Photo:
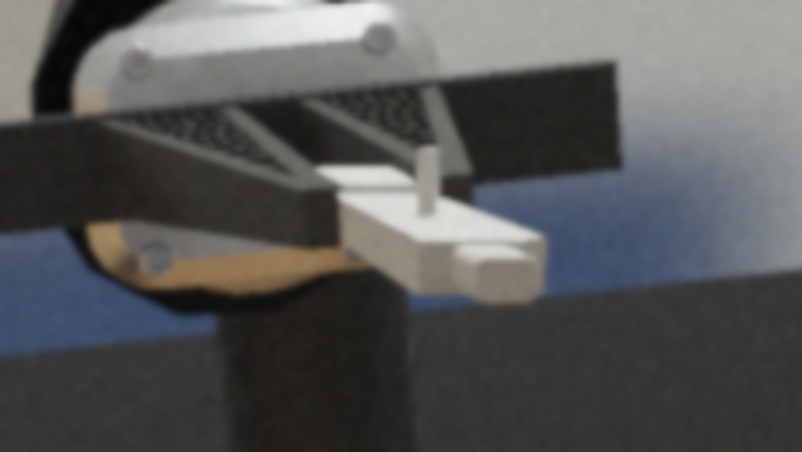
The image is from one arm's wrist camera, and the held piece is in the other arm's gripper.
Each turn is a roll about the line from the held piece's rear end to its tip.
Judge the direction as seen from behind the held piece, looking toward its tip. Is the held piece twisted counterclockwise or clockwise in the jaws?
Counterclockwise
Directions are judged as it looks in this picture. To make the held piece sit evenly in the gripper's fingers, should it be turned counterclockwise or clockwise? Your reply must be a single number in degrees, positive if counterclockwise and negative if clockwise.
6
